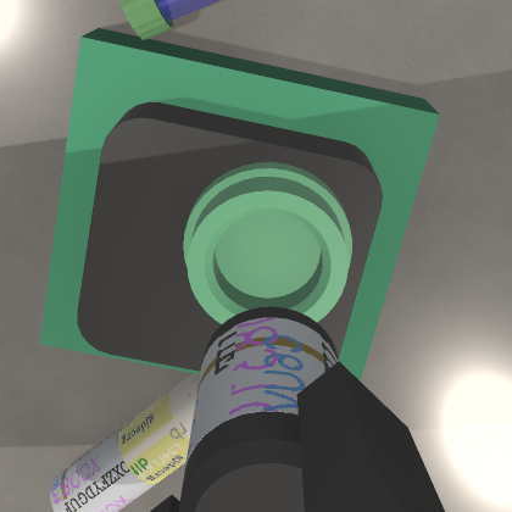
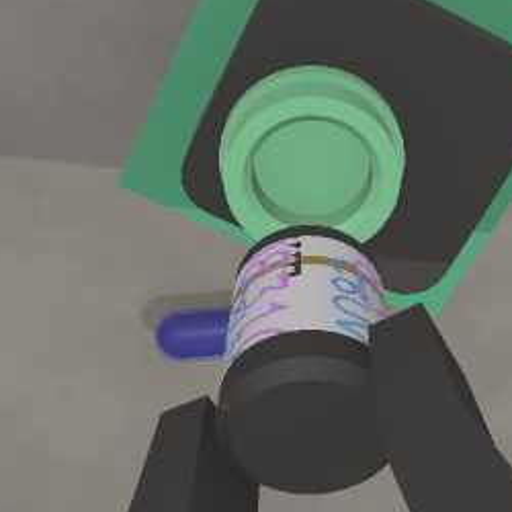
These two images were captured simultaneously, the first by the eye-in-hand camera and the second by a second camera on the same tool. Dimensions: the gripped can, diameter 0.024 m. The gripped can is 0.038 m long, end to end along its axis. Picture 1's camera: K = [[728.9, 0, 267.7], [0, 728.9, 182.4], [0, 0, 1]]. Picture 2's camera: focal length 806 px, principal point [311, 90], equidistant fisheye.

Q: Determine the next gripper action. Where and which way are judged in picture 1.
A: Move the gripped can 0.6 mm to the left. Then slide it straight in.
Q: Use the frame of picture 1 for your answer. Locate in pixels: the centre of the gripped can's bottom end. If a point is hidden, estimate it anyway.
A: [270, 361]
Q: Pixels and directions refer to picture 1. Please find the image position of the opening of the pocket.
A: [267, 267]
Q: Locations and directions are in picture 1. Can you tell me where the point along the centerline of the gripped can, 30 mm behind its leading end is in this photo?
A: [270, 480]
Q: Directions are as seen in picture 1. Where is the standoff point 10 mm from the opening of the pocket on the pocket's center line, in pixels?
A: [267, 286]
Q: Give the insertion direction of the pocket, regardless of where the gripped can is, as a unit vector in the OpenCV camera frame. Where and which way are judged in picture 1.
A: [0.00, -0.32, 0.95]
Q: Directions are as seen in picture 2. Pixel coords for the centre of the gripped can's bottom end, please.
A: [308, 283]
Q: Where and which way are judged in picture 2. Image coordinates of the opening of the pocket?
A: [312, 180]
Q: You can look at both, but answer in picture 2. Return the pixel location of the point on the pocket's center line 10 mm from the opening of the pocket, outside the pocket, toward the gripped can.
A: [312, 201]
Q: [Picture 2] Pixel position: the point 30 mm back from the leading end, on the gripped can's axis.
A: [309, 398]
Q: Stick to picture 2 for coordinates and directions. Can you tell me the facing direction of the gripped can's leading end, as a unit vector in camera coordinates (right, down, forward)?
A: [-0.01, -0.30, 0.95]
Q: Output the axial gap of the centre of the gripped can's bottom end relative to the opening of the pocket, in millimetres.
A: 40.5 mm
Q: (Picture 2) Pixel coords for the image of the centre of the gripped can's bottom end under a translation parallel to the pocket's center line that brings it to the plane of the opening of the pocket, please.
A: [308, 182]
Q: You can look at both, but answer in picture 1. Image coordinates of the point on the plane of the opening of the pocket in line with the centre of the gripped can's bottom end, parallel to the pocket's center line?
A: [270, 264]
